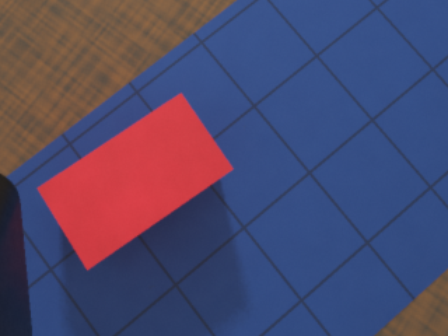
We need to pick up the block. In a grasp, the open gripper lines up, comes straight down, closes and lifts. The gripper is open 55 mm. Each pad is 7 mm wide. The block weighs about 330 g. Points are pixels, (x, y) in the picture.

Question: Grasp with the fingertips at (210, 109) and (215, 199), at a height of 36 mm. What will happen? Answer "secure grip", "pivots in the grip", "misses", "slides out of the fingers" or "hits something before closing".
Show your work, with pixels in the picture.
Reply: Way in: clear.
The fingers overlap it by 40 mm from their tips.
They meet a corner or a slope.
That's too steep for friction to hold.
Answer: slides out of the fingers
